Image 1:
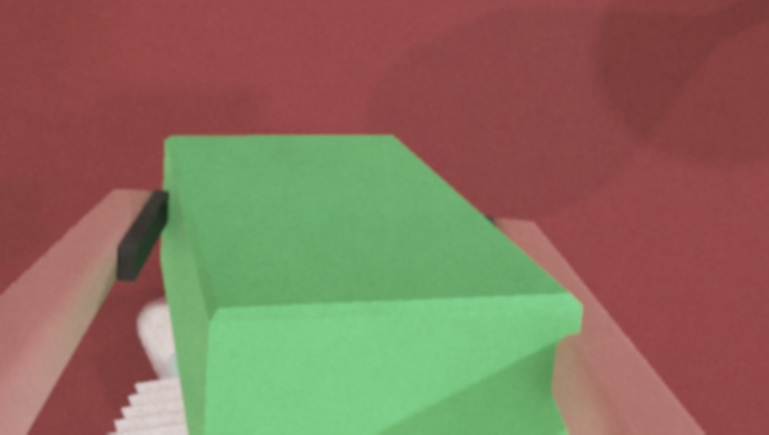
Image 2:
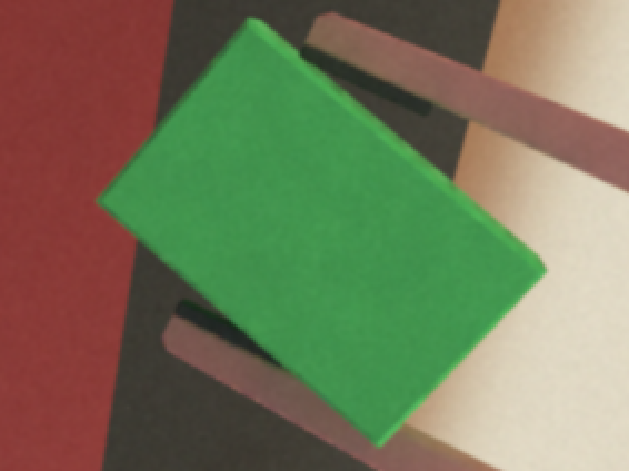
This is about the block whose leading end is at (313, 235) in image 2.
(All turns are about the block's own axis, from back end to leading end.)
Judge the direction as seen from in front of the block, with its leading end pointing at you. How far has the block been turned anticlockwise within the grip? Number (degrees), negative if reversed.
-15.0
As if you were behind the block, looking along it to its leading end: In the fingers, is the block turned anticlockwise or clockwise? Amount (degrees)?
Anticlockwise, 15.0°
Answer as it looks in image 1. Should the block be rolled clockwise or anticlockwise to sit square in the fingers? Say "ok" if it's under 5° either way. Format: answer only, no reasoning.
Clockwise
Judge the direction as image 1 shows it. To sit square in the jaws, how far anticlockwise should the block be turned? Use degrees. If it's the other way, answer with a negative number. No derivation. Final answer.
-15.0
